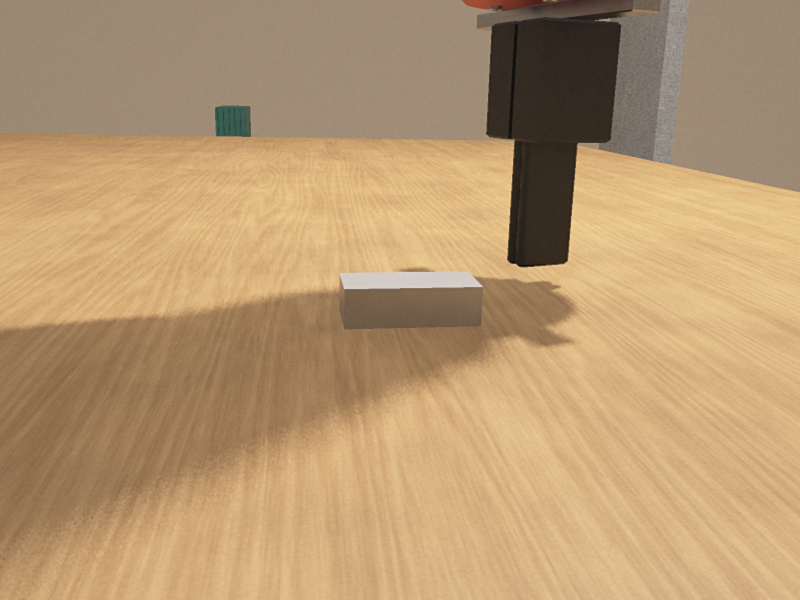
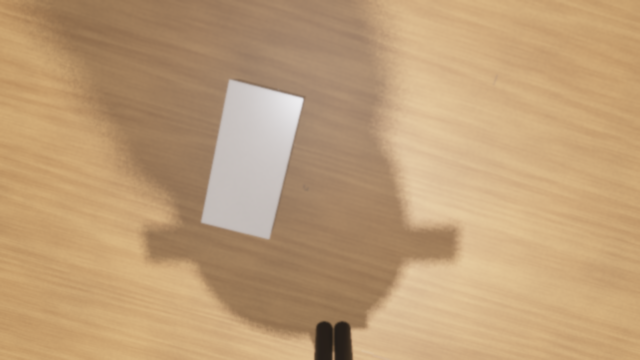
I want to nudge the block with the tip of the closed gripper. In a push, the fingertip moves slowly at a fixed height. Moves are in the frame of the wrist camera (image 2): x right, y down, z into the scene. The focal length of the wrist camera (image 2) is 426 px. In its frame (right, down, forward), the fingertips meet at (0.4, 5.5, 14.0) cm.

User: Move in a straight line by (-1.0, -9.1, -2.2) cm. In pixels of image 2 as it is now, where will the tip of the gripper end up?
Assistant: (298, 52)

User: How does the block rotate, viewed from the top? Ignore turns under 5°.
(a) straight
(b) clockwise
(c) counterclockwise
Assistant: c
